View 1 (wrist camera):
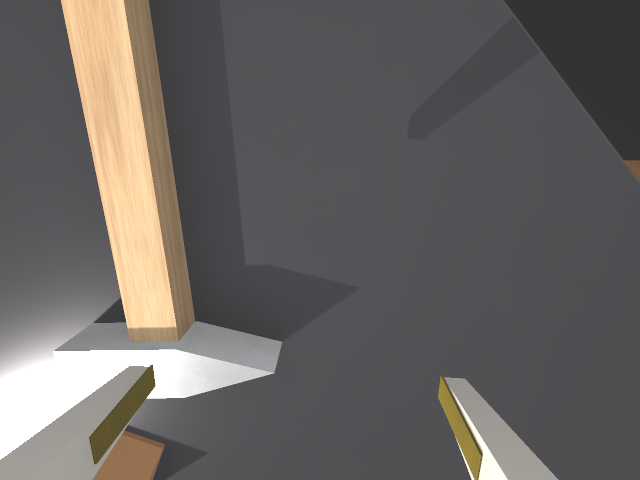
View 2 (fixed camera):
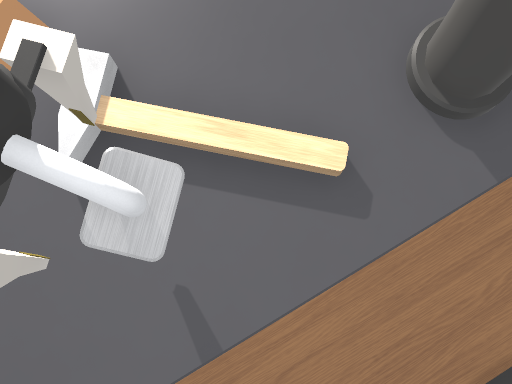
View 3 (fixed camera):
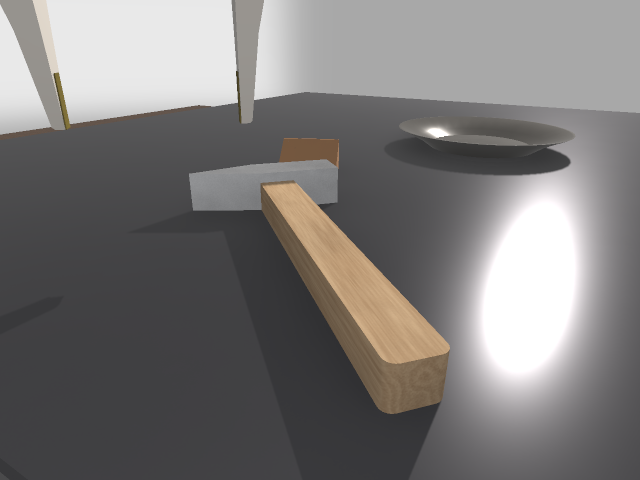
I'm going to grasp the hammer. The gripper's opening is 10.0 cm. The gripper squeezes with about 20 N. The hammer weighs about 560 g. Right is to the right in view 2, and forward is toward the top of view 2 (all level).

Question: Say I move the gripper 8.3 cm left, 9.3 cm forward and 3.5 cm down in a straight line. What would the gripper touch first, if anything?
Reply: Nothing
